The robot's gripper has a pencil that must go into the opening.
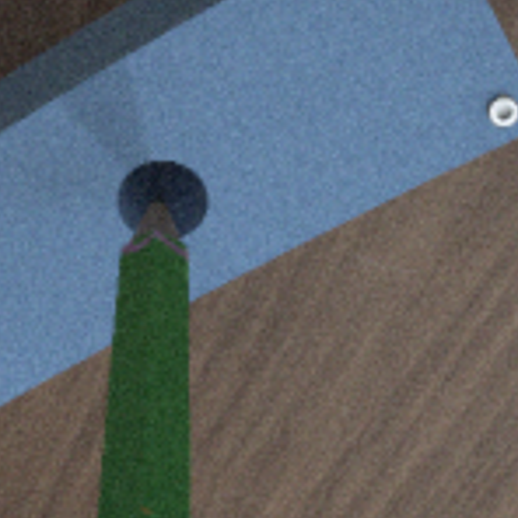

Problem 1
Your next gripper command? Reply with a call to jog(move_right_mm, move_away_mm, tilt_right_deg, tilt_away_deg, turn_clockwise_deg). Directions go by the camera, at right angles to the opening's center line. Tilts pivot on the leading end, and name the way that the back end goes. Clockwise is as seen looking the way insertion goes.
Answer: jog(0.7, 0.8, 0, 0, 0)
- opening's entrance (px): x=162, y=201
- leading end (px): x=157, y=197
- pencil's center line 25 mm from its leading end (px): x=154, y=272
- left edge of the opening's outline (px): x=116, y=200
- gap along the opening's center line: 0.2 mm
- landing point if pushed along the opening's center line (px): x=157, y=196
